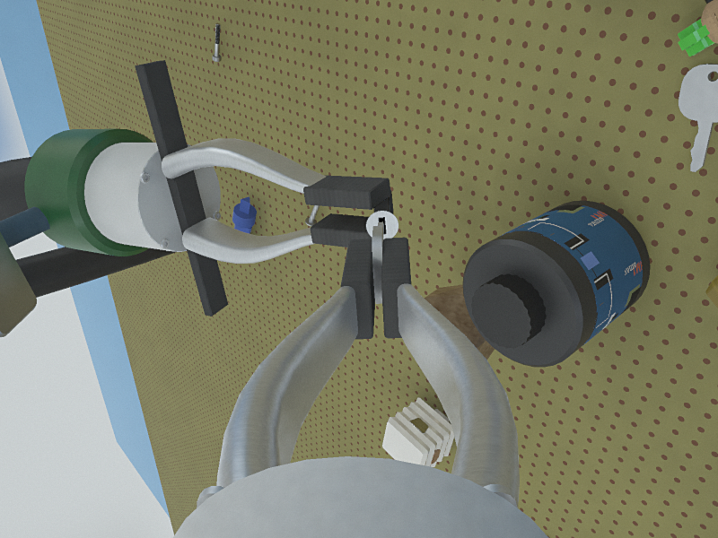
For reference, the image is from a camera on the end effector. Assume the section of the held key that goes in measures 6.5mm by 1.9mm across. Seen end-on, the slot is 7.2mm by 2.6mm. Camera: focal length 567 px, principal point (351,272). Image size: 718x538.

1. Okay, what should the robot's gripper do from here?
Twist the held key 2° counterclockwise, as seen from its tail end. Shift the held key 3.5 mm away from the camera. Then guide it straight in.
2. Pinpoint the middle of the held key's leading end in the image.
(381,227)
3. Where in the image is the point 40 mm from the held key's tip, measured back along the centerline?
(378,273)
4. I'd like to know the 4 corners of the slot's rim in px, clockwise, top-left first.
(378,217), (384,217), (386,234), (379,234)
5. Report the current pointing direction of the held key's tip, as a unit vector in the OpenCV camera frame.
[0.06, -0.42, 0.90]
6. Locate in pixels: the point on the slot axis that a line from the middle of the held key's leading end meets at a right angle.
(382,236)
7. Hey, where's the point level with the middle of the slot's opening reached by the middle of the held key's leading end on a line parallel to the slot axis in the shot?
(381,217)
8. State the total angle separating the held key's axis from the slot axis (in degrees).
2°
